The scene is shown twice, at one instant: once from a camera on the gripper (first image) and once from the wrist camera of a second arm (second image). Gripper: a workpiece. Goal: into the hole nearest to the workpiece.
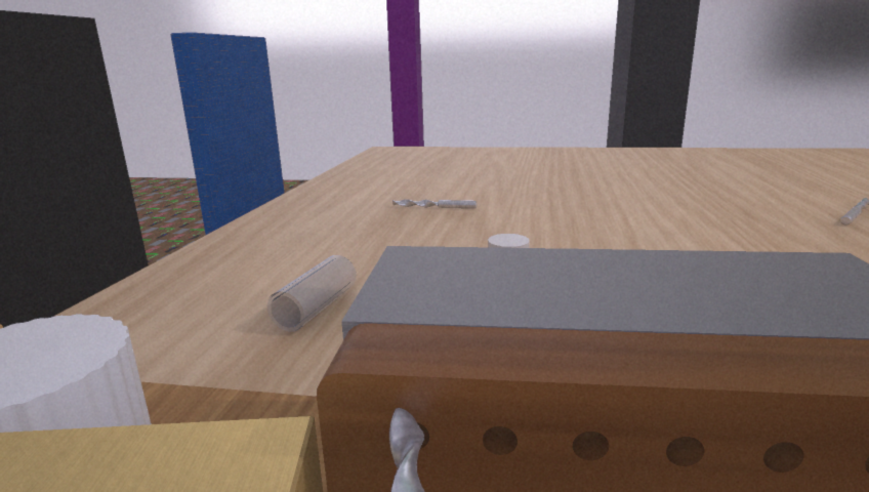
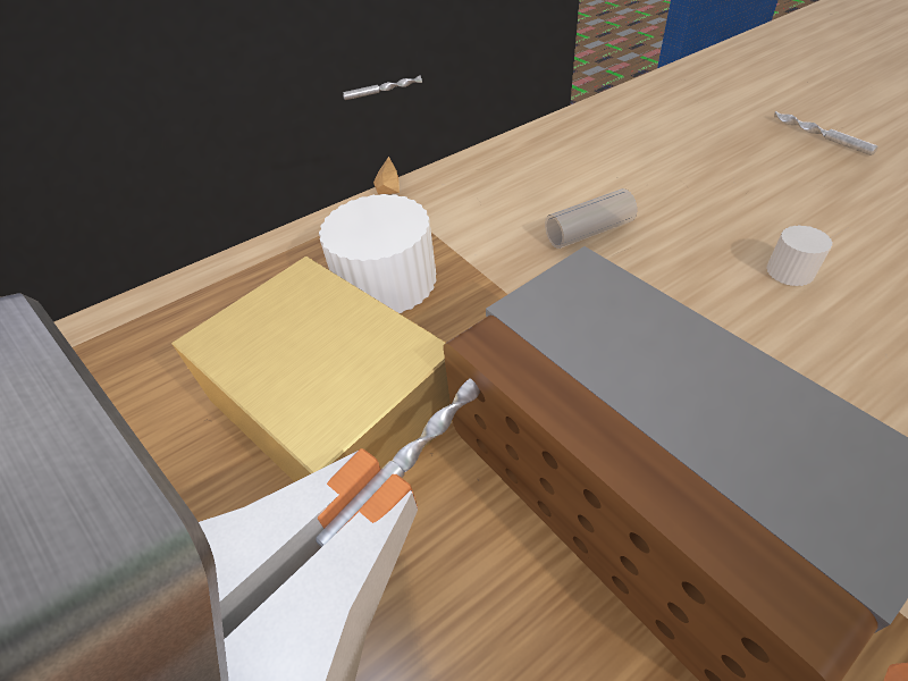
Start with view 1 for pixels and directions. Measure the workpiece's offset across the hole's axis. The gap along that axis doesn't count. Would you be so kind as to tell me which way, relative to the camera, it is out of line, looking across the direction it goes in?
Toward the camera
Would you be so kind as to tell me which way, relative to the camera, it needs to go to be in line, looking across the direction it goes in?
Away from the camera
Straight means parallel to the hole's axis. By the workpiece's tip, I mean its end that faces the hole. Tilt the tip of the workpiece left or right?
Right
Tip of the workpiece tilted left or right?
Left
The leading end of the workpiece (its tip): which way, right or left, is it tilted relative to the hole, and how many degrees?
Left, 11.6°
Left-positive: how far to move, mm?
-1.6 mm
